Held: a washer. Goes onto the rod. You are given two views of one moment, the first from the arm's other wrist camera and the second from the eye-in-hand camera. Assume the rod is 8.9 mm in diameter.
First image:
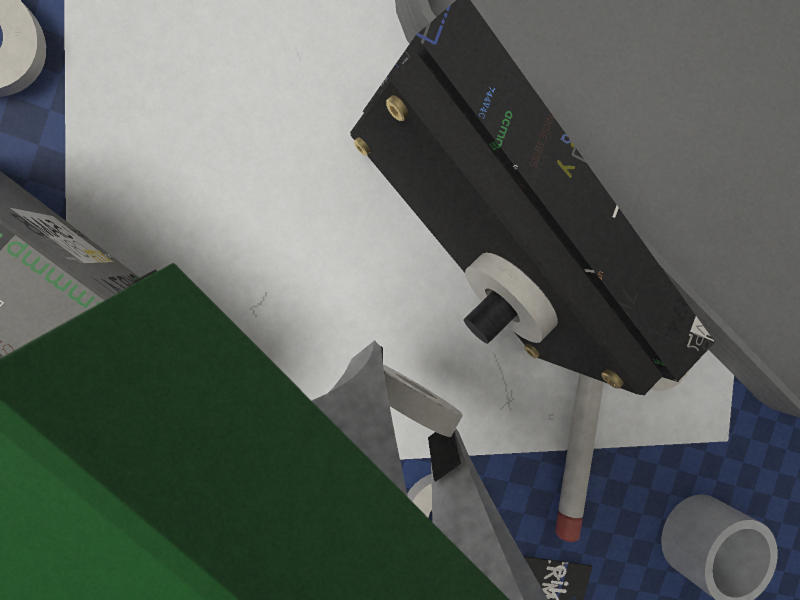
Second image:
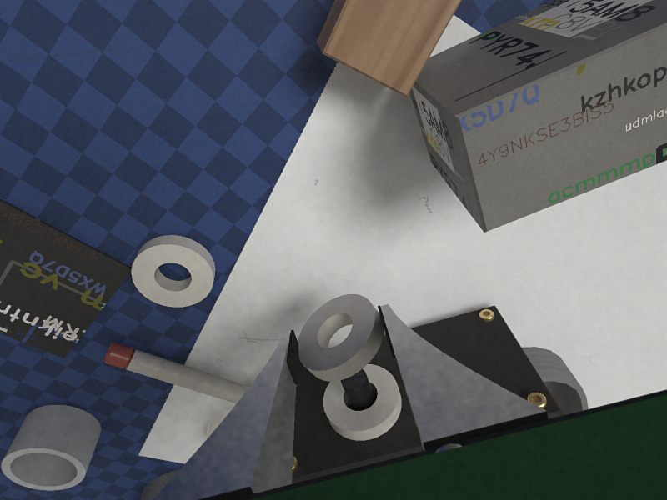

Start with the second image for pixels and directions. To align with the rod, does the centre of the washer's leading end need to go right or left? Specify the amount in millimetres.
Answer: left, 1.6 mm
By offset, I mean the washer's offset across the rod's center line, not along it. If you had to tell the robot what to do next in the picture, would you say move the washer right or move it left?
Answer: I'd say move it left.
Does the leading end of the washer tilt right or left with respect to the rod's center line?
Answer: right
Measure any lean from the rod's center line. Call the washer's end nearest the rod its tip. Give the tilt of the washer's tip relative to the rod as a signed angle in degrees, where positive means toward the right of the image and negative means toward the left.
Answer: +16.6°
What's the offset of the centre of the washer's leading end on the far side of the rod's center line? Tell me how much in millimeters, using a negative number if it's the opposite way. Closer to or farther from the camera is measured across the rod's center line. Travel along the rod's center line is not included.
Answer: -3.7
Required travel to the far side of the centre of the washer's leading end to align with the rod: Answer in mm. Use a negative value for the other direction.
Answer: 3.7
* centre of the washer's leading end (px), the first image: (416, 385)
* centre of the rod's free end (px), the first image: (475, 331)
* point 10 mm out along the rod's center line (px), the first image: (448, 358)
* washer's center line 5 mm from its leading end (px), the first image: (405, 403)
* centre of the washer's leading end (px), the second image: (345, 341)
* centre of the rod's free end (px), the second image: (353, 377)
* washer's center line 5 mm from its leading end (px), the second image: (336, 331)
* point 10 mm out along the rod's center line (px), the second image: (346, 358)
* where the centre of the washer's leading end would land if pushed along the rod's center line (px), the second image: (361, 384)
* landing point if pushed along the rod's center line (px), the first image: (476, 327)
